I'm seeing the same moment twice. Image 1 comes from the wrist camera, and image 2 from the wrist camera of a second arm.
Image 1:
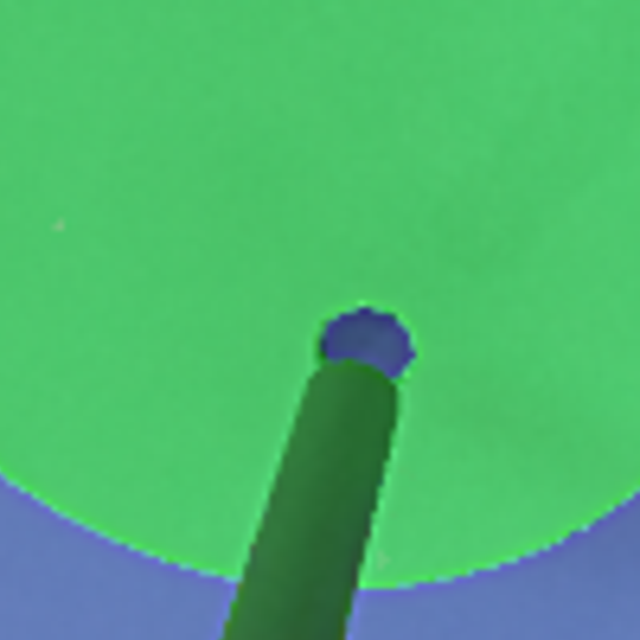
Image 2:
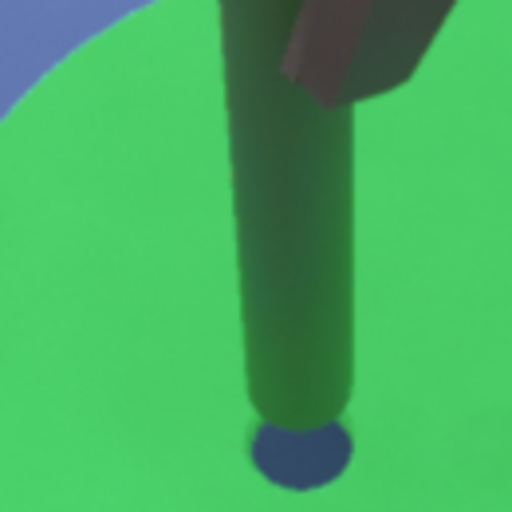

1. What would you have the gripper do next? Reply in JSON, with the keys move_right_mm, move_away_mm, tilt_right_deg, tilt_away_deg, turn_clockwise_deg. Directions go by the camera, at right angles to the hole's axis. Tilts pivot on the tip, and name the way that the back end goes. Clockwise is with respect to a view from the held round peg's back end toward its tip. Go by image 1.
{"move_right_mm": 0.0, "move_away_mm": 0.0, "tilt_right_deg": 0, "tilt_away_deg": 0, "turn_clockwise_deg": 0}
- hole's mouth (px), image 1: [366, 352]
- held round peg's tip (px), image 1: [352, 402]
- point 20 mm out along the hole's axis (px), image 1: [340, 444]
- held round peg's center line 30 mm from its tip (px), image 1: [306, 561]
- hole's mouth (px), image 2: [301, 442]
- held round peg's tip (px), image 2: [299, 384]
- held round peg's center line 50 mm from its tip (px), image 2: [288, 48]
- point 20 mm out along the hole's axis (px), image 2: [298, 336]
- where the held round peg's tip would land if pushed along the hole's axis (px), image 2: [301, 442]
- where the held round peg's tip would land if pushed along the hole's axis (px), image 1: [366, 352]
